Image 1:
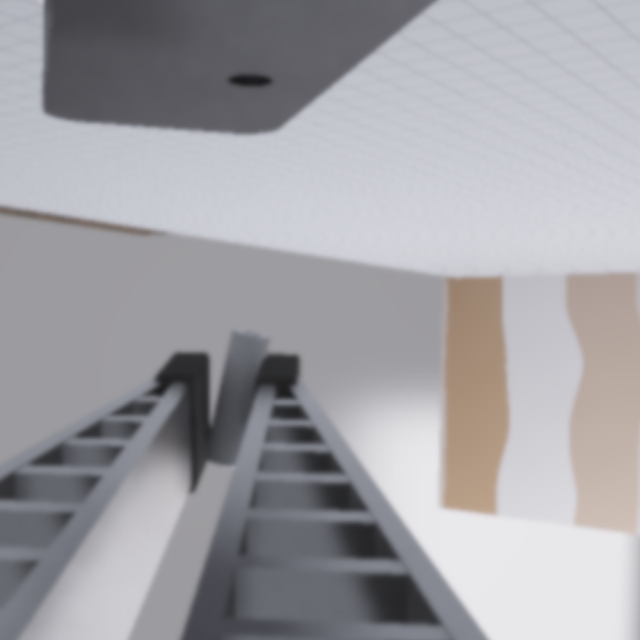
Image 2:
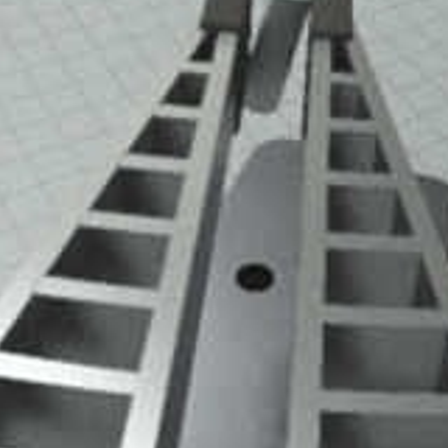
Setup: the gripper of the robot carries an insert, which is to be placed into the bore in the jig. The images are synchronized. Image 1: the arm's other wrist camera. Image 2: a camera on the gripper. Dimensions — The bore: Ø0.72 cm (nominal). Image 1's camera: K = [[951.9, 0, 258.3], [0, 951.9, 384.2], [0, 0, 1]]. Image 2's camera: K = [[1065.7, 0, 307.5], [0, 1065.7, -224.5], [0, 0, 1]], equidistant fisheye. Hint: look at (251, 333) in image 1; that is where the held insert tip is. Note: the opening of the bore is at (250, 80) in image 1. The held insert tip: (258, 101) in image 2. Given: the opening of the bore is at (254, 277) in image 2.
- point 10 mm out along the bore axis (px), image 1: (248, 145)
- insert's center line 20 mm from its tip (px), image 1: (225, 449)
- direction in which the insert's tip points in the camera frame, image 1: [0.21, -0.96, -0.17]
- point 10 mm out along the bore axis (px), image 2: (256, 242)
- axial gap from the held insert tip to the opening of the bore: 39.4 mm
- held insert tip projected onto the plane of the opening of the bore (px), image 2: (253, 257)
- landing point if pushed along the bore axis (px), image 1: (256, 89)

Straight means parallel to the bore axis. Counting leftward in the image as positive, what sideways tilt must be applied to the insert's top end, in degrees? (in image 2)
12°

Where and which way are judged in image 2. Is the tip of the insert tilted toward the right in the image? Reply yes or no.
no

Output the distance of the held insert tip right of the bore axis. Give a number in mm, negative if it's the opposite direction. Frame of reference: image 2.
-0.4

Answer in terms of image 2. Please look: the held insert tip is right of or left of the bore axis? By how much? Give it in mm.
left, 0.4 mm

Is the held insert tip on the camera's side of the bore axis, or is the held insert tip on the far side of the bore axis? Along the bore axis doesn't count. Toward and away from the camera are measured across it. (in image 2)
far side

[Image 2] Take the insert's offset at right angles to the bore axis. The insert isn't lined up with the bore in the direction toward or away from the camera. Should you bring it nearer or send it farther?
Nearer

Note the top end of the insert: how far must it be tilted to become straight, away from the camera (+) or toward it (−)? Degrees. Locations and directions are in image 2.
-6°

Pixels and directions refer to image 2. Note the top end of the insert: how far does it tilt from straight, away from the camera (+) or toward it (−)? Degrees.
6°

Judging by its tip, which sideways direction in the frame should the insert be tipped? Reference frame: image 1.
Left
